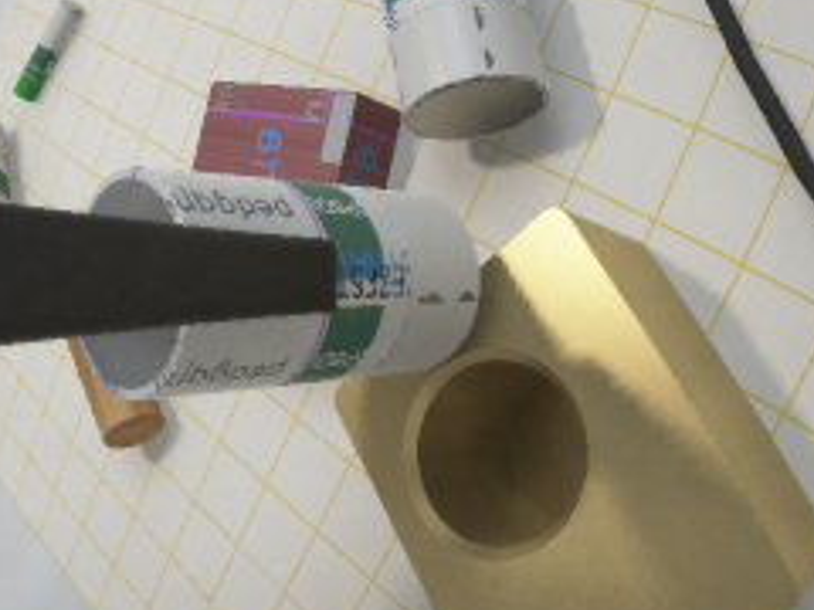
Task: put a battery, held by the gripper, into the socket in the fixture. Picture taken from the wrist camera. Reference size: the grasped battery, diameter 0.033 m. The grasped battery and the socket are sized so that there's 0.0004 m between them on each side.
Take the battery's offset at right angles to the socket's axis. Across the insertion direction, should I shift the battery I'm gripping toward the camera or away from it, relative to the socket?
I should shift it toward the camera.
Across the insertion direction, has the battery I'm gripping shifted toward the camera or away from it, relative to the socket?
It has shifted away from the camera.
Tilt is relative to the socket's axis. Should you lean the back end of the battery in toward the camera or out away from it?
toward
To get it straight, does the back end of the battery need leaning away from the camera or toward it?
Toward the camera
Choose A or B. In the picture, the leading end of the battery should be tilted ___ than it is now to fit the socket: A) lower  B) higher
A
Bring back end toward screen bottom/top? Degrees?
Toward screen top, 6.4°
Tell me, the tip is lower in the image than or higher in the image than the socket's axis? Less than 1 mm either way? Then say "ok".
Higher
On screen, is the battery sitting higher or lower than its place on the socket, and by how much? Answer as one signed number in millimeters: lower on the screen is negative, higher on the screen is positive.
+30 mm
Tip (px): (409, 281)
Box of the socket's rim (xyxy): [411, 359, 576, 549]
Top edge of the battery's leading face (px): (407, 193)
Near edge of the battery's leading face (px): (481, 281)
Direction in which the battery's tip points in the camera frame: [0.75, 0.00, 0.67]
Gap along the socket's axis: 2 mm
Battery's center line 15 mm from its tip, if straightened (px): (359, 272)
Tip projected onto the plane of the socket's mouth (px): (416, 283)
